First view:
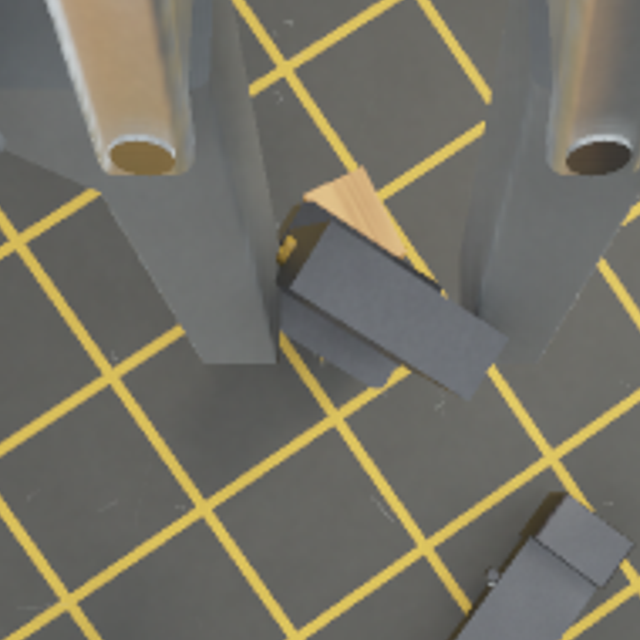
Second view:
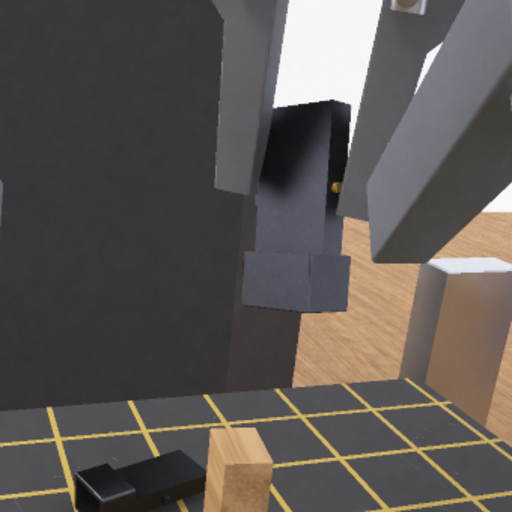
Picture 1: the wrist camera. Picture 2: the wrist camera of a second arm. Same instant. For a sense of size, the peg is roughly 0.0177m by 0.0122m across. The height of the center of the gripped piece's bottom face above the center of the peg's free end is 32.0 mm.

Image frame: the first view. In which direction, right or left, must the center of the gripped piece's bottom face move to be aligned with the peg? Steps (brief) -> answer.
Lower end at [329, 293], peg at [355, 223]
Gap along the axis ≈ 32.0 mm
Pushed straight on, it lands at [320, 328]
Its miss has a component of 34.6 px left
Scale that way ≈ 5.44 px/mm
Offset = 34.6 / 5.44 = 6.4 mm
So: Right

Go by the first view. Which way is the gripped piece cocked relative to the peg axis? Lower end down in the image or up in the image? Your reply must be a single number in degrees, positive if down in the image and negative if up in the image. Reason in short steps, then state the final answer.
Lower end at [329, 293]
50 mm back along its center line: [400, 313]
If it were straight, that would be at [355, 192]
The difference has a component of 116.1 px down in the image
At about 9.82 px/mm, that's 116.1 / 9.82 = 11.8 mm
Its upper end leans asin(11.8 / 50) = 14° that way, so its lower end points up in the image
So: -14

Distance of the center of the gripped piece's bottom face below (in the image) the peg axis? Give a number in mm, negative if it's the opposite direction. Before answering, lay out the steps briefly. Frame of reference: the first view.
Lower end at [329, 293], peg at [355, 223]
Gap along the axis ≈ 32.0 mm
Pushed straight on, it lands at [320, 328]
Its miss has a component of 105.4 px down in the image
Scale that way ≈ 5.42 px/mm
Offset = 105.4 / 5.42 = 19.4 mm
So: +19.4

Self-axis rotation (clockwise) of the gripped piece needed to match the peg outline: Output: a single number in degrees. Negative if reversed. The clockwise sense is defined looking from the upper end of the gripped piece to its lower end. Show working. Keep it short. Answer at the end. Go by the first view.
Across its lower end, its midline runs from [300, 341] to [359, 243]
Matched to the peg, that would run from [279, 318] to [380, 267]
So it's rolled about 32° counterclockwise
So: +32

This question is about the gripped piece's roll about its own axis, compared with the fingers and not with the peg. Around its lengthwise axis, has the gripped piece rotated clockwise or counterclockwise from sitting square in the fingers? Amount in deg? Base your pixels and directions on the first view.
32 degrees clockwise
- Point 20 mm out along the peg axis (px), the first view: [364, 190]
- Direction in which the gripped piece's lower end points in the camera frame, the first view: [-0.18, -0.22, 0.96]
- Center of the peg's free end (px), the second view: [240, 445]
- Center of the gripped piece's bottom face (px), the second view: [293, 308]
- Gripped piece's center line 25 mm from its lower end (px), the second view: [299, 211]
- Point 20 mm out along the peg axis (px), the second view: [248, 374]
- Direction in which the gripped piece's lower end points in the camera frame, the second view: [-0.04, 0.99, 0.13]
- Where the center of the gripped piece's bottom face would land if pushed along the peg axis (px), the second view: [279, 416]

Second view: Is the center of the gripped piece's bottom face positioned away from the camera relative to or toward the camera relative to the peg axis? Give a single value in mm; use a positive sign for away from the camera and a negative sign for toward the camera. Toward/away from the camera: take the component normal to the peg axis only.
+18.2

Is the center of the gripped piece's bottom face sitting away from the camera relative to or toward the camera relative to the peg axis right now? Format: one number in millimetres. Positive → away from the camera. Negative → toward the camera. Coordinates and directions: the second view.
+18.2
